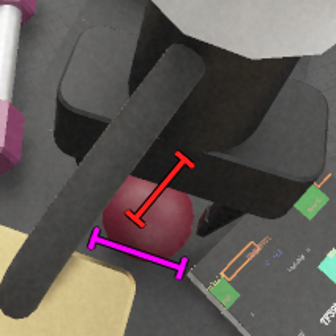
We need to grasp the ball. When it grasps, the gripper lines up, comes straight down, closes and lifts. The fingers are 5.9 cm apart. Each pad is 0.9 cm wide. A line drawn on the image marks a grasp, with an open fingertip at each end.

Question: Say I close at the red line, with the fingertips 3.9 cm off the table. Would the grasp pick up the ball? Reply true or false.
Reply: false
